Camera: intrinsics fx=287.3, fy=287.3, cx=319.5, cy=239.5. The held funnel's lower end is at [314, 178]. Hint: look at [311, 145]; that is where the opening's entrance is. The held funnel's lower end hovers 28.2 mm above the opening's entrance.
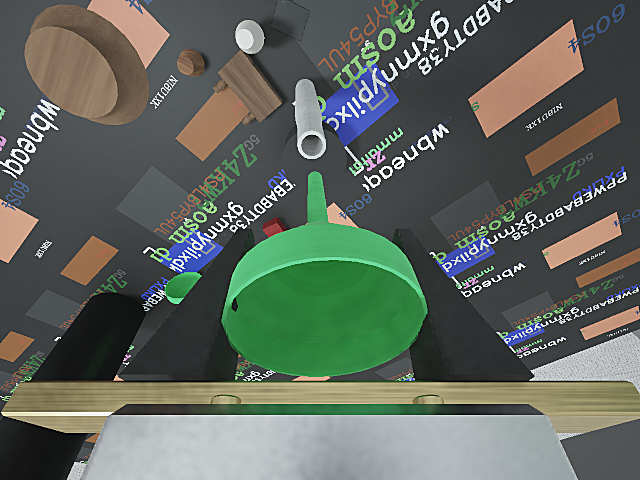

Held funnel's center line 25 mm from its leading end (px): [317, 210]
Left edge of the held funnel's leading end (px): [308, 178]
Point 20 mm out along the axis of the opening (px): [313, 160]
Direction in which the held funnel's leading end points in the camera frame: [-0.05, -0.64, 0.77]
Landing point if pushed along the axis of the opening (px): [312, 154]
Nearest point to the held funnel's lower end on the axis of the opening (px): [314, 168]
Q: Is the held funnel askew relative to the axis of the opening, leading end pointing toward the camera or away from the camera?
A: Toward
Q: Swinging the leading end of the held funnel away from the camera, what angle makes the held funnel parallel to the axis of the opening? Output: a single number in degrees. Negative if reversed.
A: 3
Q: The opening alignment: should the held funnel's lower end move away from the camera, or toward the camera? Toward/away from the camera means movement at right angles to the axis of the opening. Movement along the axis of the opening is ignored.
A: Toward
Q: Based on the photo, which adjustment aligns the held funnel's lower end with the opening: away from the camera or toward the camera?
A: Toward
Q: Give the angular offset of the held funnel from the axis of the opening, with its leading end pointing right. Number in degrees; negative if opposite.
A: 1
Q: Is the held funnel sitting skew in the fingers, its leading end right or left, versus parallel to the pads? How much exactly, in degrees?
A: Left, 3 degrees
